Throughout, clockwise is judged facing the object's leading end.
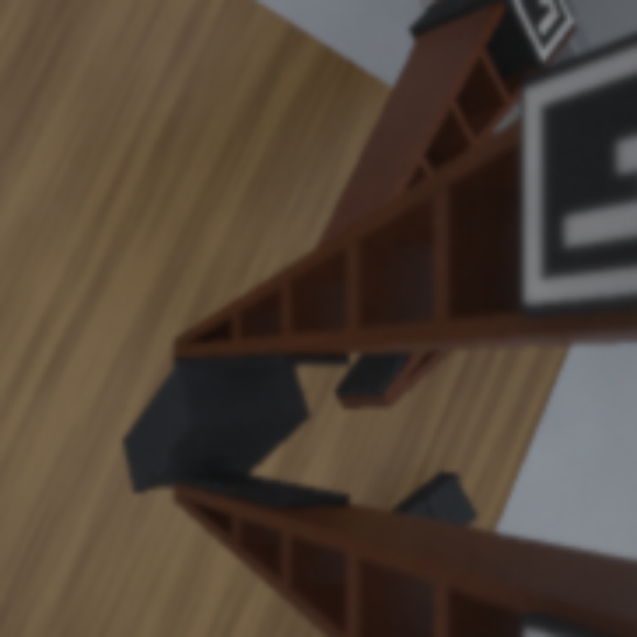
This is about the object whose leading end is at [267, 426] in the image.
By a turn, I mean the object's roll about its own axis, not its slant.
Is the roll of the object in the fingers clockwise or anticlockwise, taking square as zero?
Clockwise
